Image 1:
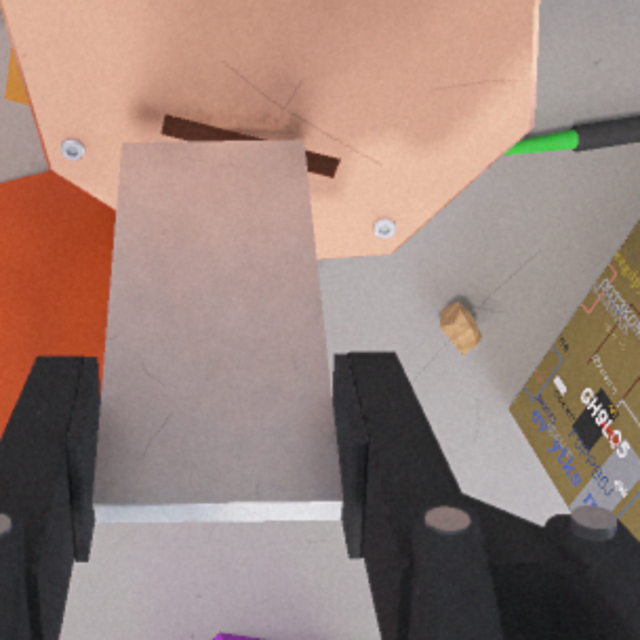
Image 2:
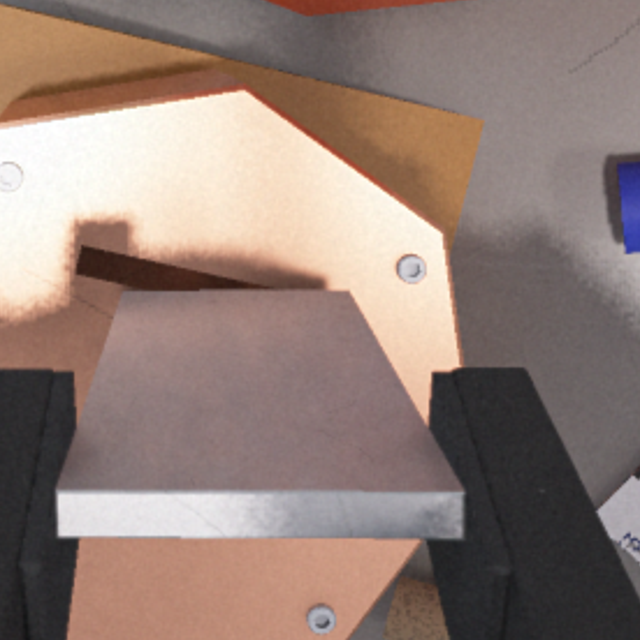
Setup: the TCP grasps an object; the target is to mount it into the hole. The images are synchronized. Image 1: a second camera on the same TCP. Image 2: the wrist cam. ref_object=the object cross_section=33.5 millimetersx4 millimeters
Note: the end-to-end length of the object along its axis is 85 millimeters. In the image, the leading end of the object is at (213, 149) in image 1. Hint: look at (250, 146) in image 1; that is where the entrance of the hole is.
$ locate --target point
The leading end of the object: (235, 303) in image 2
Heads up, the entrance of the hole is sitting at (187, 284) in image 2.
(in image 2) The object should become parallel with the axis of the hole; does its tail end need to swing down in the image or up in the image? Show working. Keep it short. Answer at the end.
Leading end at (235, 303)
50 mm back along its center line: (246, 397)
If it were straight, that would be at (289, 409)
The difference has a component of 12.5 px up in the image
At about 8.91 px/mm, that's 12.5 / 8.91 = 1.4 mm
Its tail end leans asin(1.4 / 50) = 2° that way, so its leading end points down in the image
So: Down

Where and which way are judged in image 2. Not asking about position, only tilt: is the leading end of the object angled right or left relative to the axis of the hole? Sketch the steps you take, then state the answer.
Leading end at (235, 303)
50 mm back along its center line: (246, 397)
If it were straight, that would be at (289, 409)
The difference has a component of 43.3 px left
At about 9.09 px/mm, that's 43.3 / 9.09 = 4.8 mm
Its tail end leans asin(4.8 / 50) = 6° that way, so its leading end points right
So: Right

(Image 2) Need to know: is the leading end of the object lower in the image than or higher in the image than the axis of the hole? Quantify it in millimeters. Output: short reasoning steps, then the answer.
Leading end at (235, 303), hole at (187, 284)
Gap along the axis ≈ 4.6 mm
Pushed straight in, it lands at (232, 296)
Its miss has a component of 12.6 px down in the image
Scale that way ≈ 6.46 px/mm
Offset = 12.6 / 6.46 = 2.0 mm
So: 2.0 mm lower

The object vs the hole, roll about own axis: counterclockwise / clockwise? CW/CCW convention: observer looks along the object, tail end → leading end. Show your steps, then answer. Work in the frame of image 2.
Across its leading end, its midline runs from (123, 303) to (349, 302)
Matched to the hole, that would run from (126, 276) to (345, 330)
So it's rolled about 14° counterclockwise
So: Counterclockwise

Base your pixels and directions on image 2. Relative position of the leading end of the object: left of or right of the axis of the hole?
Right

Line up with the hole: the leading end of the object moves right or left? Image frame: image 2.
Left
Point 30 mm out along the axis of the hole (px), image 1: (239, 243)
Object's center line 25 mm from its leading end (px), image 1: (214, 234)
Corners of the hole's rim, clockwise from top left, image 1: (165, 113), (341, 159), (333, 178), (160, 134)
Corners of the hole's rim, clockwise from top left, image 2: (81, 244), (299, 294), (292, 322), (74, 274)
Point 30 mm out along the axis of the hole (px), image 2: (206, 335)
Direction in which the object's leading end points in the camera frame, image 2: [0.04, -0.05, 1.00]
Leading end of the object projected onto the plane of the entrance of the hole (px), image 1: (215, 136)

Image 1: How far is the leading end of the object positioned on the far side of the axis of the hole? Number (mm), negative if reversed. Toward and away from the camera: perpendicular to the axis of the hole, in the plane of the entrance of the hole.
-1.2
